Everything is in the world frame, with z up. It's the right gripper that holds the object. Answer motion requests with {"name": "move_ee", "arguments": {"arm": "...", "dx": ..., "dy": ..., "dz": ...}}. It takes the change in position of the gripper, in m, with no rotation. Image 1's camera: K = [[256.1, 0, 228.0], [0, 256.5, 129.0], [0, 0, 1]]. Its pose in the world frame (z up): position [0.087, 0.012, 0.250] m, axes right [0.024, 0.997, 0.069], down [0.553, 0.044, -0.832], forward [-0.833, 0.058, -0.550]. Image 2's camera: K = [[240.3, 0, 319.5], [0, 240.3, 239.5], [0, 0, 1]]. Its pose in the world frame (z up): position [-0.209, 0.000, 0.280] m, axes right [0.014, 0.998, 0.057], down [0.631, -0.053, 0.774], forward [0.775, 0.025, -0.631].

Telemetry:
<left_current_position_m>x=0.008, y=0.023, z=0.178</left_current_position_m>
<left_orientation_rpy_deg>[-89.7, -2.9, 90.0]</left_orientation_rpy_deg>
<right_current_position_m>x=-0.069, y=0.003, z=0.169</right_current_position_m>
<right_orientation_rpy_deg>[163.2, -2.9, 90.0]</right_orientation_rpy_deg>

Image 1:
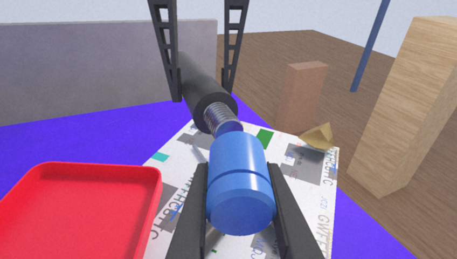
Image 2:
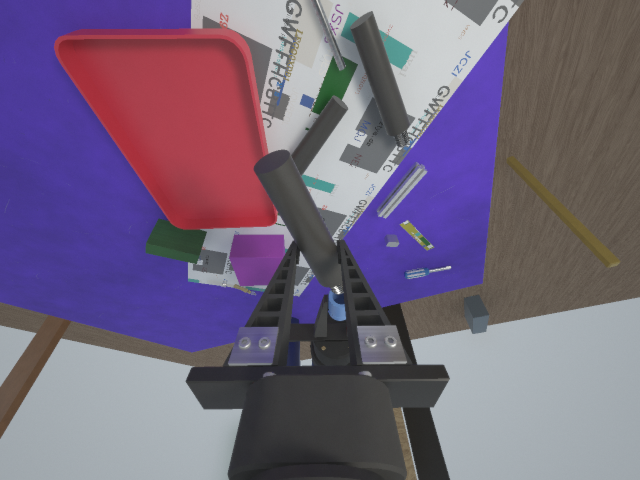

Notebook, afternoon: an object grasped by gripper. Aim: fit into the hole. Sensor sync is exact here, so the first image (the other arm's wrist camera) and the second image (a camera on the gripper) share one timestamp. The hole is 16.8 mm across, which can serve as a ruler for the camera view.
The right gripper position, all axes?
x=-0.069, y=0.003, z=0.169
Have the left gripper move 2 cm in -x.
{"name": "move_ee", "arguments": {"arm": "left", "dx": -0.020, "dy": 0.000, "dz": 0.000}}
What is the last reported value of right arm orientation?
[163.2, -2.9, 90.0]
